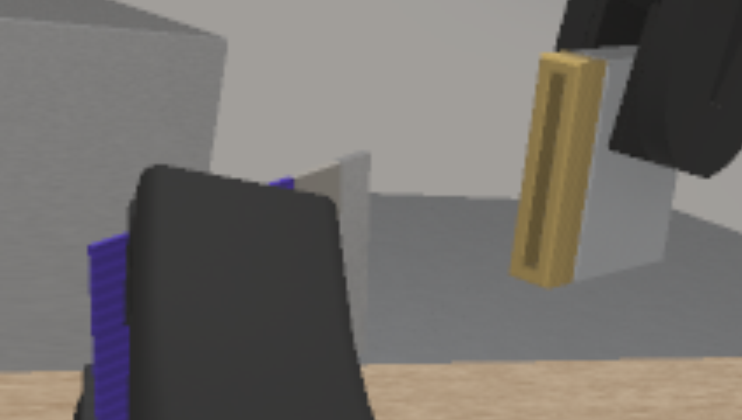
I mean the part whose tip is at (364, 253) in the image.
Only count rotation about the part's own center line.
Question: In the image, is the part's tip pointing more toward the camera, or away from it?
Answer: away
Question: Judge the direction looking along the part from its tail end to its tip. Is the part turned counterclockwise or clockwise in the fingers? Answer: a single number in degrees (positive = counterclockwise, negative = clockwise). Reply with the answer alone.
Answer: 22
